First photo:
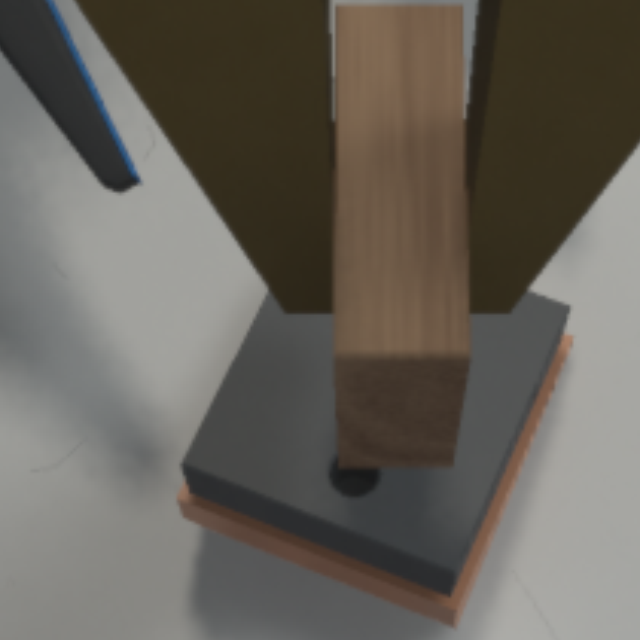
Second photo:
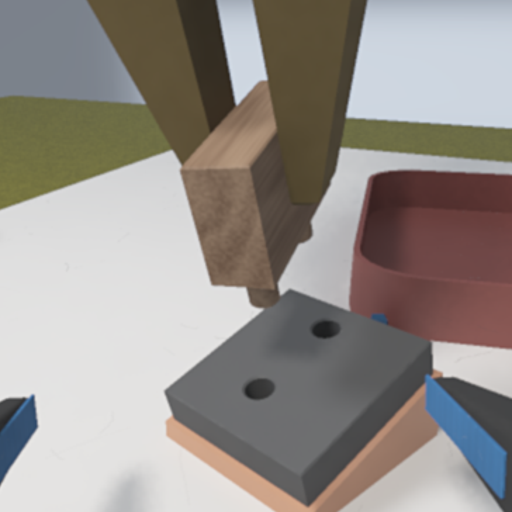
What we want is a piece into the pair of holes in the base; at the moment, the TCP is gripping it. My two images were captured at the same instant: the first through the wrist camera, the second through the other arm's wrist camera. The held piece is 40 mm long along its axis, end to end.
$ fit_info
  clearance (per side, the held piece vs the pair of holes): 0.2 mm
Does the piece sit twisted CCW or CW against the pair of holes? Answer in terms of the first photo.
It sits twisted 23° CCW.
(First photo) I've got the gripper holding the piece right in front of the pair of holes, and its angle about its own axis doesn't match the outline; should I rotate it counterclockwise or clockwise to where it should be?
Rotate it 23° clockwise.
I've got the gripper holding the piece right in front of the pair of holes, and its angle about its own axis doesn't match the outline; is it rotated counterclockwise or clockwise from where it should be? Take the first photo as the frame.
It's rotated 23° counterclockwise from where it should be.
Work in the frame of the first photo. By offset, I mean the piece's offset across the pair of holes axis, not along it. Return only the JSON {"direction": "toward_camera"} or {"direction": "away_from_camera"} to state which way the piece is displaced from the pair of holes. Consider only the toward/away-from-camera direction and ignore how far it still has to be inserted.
{"direction": "toward_camera"}
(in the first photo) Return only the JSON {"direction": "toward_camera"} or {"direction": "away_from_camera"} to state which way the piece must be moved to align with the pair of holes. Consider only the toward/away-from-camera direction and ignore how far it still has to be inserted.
{"direction": "away_from_camera"}
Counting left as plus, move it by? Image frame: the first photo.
0.7 mm
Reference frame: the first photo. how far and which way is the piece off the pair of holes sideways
0.7 mm right
